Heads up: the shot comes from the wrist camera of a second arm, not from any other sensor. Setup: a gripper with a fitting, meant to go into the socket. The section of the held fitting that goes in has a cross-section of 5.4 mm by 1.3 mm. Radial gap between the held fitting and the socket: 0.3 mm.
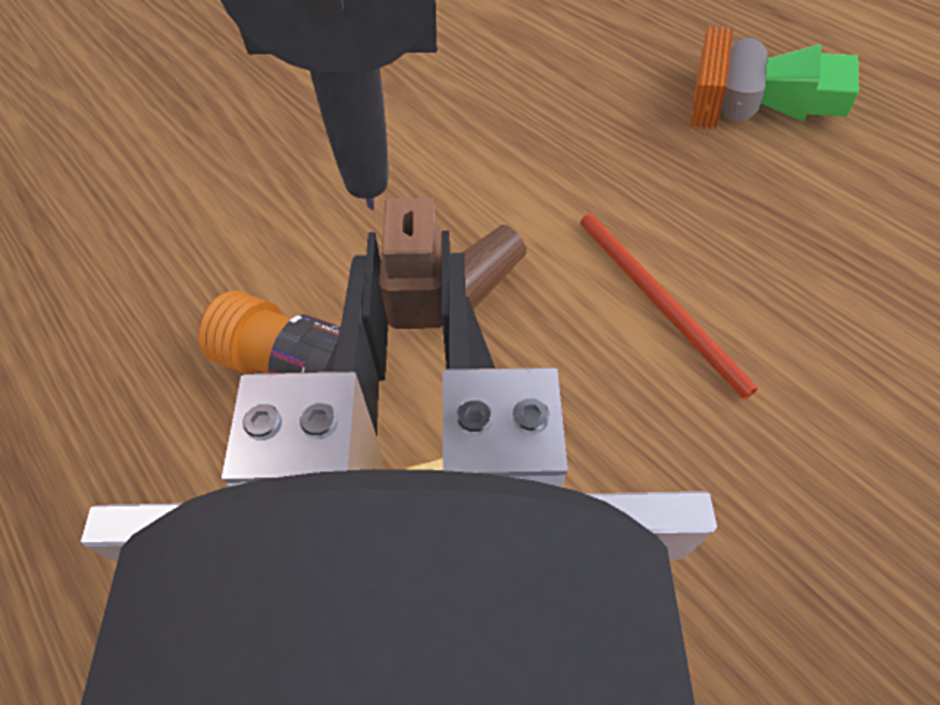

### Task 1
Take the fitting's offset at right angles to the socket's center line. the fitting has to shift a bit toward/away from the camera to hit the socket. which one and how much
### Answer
toward, 2 mm
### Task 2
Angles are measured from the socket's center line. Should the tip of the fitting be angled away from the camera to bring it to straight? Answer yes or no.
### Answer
no
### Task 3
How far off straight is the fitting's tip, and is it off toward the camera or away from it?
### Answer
7°, away from the camera
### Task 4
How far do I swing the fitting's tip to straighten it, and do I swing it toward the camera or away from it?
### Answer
7°, toward the camera
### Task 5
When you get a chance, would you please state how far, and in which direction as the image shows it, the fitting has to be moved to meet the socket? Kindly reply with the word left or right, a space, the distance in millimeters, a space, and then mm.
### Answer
right 6 mm
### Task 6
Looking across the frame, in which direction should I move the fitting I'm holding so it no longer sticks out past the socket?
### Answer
To the right.
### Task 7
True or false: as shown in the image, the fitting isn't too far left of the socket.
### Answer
False
